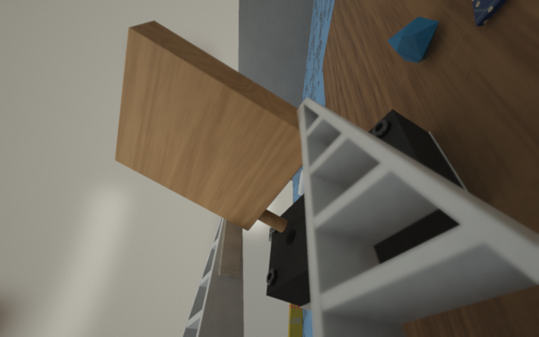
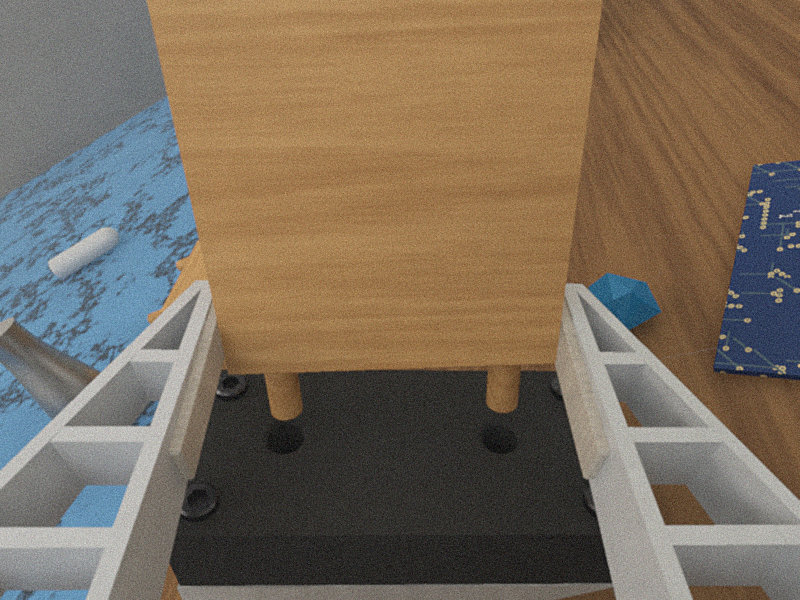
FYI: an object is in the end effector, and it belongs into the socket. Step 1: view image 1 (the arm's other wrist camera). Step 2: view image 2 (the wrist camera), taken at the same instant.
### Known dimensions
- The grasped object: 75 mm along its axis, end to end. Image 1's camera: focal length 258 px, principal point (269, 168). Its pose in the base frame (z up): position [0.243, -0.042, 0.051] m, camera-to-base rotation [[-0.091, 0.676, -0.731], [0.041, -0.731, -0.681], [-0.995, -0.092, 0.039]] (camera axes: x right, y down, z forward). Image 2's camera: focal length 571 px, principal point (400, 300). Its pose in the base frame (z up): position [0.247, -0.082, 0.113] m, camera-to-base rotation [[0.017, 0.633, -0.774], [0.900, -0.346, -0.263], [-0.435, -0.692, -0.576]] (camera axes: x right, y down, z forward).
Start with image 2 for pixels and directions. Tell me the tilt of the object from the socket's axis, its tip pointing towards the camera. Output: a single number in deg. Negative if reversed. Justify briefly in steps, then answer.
If it were straight, the object would be seen about 40° from end-on
It's seen about 50° from end-on
Its rear end leans 50 - 40 = 10° further from the camera, so its tip points nearer to the camera
Final answer: 10
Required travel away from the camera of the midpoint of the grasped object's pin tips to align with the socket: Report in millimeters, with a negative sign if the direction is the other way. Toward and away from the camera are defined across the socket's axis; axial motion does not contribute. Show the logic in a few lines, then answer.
Image 2: tip at (394, 408), socket at (393, 436)
Image 1: tip at (310, 201), socket at (319, 212)
Let g be the gap along the axis, d the offset away from image 2's camera, and s the offset to the right in image 2
s ≈ 0.1 mm
In image 2 it looks 5.1 mm out along the axis: 0.61 g + 0.8 d = 5.1
In image 1 it looks 4.7 mm out along the axis: 0.87 g + 0.34 d - 0.36 s = 4.7
Solving: g = 4.2 mm, d = 3.2 mm
Final answer: -3.2
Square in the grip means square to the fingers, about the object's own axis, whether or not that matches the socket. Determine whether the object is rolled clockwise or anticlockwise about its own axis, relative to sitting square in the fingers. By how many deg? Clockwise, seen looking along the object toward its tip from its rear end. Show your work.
Across its tip, its midline runs from (272, 412) to (516, 404)
Square in the fingers, that would run from (272, 413) to (516, 404)
So it's rolled about 0°
Final answer: 0°
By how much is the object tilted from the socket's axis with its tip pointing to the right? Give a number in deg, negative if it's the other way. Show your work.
Tip at (394, 408)
50 mm back along its center line: (382, 139)
If it were straight, that would be at (401, 160)
The difference has a component of 20.1 px to the left
At about 7.24 px/mm, that's 20.1 / 7.24 = 2.8 mm
Its rear end leans asin(2.8 / 50) = 3° that way, so its tip points to the right
Final answer: 3
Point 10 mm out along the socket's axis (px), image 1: (297, 202)
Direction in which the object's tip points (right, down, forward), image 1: [0.86, 0.49, 0.12]
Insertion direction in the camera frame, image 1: [0.87, 0.42, 0.28]
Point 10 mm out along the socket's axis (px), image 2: (394, 401)
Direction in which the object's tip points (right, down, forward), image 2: [0.03, 0.87, 0.49]
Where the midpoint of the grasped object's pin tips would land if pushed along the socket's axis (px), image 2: (394, 422)
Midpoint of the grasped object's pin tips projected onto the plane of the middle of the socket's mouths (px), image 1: (319, 205)
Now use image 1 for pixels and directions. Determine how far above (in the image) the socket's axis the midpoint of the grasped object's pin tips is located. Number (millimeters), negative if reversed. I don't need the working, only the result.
2.4
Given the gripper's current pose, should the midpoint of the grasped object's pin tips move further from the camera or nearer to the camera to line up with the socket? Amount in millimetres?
2.2 mm nearer
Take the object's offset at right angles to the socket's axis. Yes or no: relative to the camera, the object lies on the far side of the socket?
Yes
